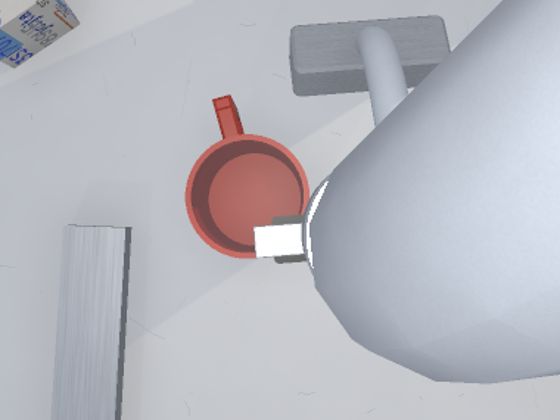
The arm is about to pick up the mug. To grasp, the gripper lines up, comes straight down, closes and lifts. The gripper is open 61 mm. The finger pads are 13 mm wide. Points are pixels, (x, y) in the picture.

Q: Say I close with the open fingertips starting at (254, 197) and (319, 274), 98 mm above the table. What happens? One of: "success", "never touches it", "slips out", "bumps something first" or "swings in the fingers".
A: success
